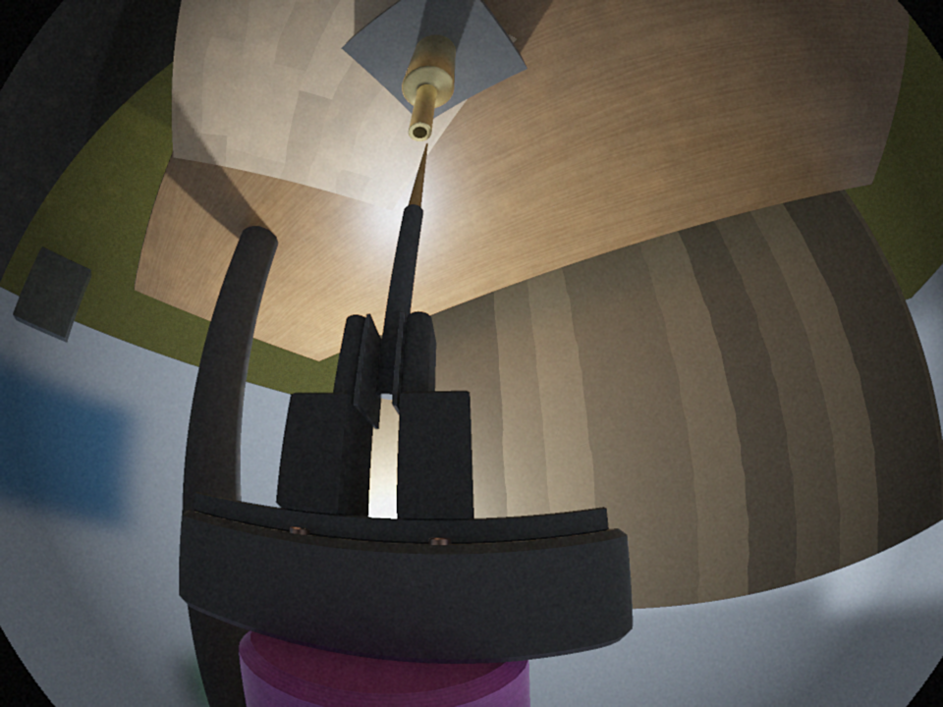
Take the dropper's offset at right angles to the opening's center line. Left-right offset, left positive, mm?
-4.4 mm

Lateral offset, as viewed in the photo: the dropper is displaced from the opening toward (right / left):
Right

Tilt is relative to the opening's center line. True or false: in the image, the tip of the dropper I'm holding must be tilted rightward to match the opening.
False

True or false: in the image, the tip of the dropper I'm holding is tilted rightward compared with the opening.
True

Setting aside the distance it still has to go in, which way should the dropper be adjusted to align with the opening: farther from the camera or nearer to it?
Nearer
